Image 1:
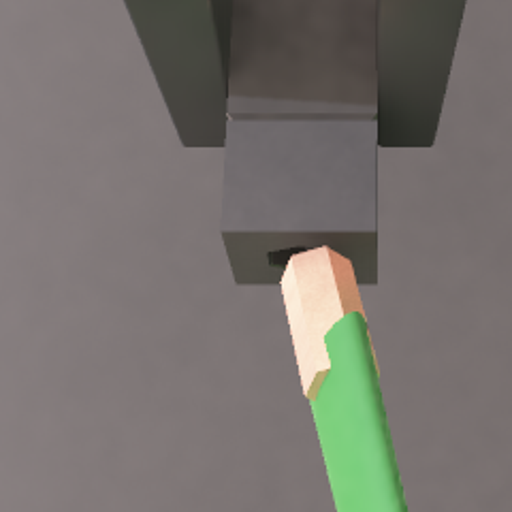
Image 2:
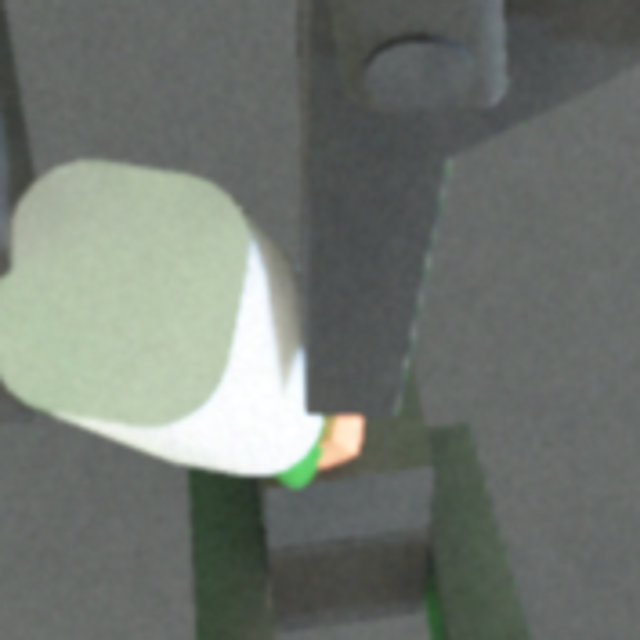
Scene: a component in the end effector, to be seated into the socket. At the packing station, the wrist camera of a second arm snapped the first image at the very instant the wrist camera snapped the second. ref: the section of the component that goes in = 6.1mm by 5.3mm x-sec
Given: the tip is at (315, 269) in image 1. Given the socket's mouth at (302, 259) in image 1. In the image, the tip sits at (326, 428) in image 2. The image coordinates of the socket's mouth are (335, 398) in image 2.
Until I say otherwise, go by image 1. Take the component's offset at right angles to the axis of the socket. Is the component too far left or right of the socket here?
right
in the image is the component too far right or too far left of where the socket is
too far right
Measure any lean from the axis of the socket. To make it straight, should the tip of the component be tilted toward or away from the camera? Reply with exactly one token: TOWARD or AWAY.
TOWARD
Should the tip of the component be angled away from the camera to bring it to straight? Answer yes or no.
no
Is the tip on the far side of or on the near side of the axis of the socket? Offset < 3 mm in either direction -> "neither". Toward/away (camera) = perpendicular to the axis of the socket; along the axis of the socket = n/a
Near side
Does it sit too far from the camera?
No.
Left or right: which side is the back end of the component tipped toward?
Right
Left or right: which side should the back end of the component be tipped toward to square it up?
Left
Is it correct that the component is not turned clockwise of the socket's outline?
No
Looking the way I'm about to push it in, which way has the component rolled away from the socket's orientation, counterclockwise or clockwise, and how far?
Clockwise, 22°.
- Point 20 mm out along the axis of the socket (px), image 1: (296, 495)
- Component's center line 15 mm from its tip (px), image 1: (350, 416)
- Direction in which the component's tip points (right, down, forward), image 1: [-0.21, -0.66, 0.72]
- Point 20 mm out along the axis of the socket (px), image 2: (336, 256)
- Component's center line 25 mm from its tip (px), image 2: (268, 390)
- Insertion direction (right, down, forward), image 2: [-0.02, 0.55, 0.84]
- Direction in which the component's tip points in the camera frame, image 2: [0.13, 0.17, 0.98]
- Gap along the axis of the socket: 2.2 mm
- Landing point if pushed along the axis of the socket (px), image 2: (326, 442)
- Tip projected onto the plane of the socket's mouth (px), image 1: (315, 244)
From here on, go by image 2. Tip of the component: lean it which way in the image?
Left
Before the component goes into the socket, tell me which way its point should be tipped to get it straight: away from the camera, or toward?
Toward
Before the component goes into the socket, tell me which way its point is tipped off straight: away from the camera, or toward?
Away
